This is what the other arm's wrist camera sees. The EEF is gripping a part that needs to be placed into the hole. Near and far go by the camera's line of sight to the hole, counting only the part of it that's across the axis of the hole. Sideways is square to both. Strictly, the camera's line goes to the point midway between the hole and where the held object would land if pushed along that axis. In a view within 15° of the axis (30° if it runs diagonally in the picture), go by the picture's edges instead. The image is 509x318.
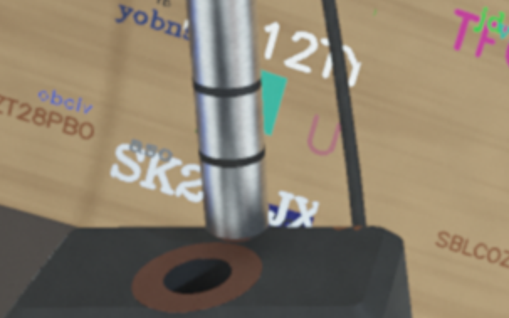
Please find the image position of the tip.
[237, 231]
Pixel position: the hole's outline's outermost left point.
[163, 283]
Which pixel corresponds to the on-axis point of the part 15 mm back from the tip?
[228, 99]
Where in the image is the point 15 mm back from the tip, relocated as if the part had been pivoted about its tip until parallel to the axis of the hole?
[211, 101]
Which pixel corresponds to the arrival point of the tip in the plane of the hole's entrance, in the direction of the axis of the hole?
[241, 250]
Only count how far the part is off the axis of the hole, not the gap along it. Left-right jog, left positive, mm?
4.7 mm
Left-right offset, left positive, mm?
-4.7 mm
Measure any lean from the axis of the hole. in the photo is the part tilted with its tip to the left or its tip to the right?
left
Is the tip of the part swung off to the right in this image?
No.
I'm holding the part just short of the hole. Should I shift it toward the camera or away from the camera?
I should shift it toward the camera.
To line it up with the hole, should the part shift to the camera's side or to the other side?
the camera's side
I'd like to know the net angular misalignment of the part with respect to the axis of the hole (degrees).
6
